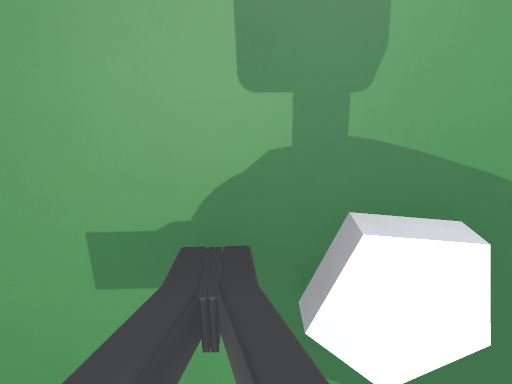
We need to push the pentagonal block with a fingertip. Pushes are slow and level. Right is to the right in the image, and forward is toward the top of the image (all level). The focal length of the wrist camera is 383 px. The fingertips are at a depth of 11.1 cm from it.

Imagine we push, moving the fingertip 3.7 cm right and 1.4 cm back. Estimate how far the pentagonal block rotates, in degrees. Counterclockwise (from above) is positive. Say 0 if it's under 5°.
18
